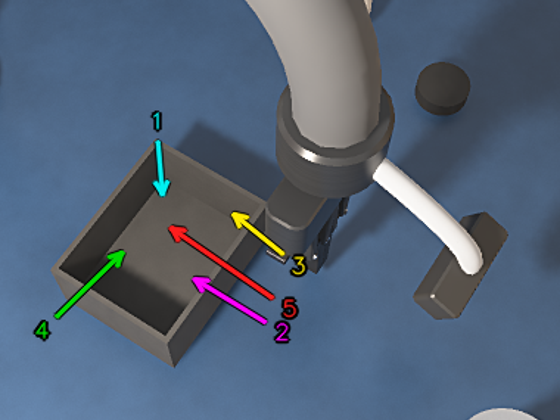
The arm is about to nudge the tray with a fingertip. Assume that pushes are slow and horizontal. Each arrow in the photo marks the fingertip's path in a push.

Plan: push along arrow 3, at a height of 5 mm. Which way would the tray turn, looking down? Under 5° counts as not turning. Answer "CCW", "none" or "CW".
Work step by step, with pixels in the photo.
The push goes from [282, 253] to [234, 214].
In the photo, it goes mostly left.
The center of mass is at [165, 255]. Projected to the push's height, it's at [167, 264].
The push's line passes above the center of mass.
Pushing left, above the center of mass, turns it counterclockwise.
Answer: CCW
